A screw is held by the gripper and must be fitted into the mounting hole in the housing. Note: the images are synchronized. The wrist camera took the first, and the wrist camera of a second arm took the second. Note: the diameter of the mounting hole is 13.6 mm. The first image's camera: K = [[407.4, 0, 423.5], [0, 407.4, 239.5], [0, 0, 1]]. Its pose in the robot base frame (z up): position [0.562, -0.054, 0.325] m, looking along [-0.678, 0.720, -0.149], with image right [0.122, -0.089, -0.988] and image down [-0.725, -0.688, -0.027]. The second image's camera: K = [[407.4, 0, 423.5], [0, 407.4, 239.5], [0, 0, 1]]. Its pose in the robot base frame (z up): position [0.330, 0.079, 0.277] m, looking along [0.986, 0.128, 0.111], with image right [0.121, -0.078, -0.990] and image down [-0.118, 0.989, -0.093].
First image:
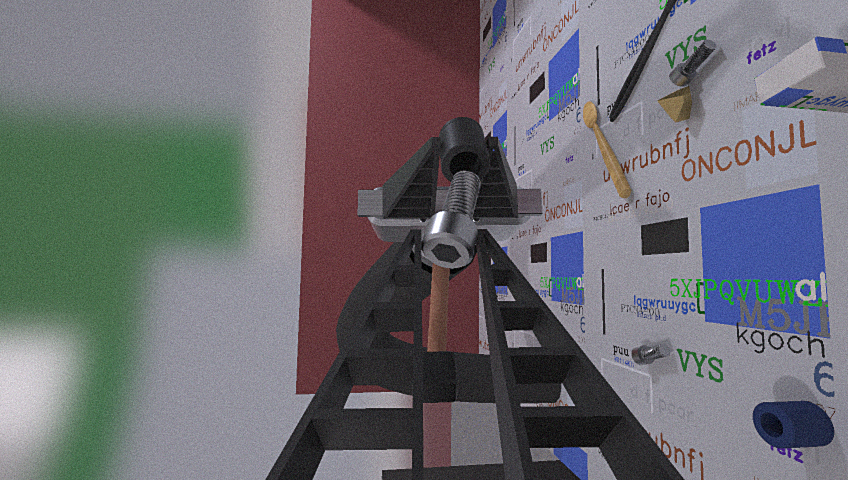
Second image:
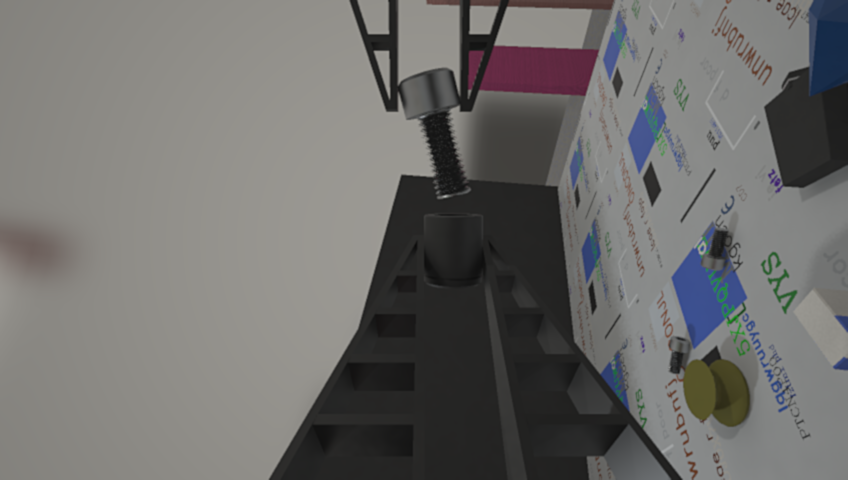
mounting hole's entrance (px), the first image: [465, 165]
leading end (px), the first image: [466, 181]
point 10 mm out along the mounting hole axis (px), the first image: [467, 179]
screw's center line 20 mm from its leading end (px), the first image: [456, 215]
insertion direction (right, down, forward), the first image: [-0.01, -0.68, 0.73]
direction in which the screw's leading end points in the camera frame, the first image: [0.25, -0.73, 0.64]
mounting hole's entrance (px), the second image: [453, 214]
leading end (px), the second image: [454, 194]
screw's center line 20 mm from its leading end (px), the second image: [439, 136]
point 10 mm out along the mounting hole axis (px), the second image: [453, 186]
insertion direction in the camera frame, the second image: [0.00, 0.99, 0.12]
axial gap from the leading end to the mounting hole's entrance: 7 mm
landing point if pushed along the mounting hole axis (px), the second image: [454, 215]
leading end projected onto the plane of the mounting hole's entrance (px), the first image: [465, 171]
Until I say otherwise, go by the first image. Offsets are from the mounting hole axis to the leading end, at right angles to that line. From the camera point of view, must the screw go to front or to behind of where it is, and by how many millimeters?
To front, 3 mm
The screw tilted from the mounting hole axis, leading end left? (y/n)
no
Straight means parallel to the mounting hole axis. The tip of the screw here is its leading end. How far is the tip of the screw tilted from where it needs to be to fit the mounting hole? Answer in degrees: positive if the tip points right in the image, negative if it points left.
+16°
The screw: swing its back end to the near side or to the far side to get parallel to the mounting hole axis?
near side
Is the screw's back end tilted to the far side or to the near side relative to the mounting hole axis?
far side
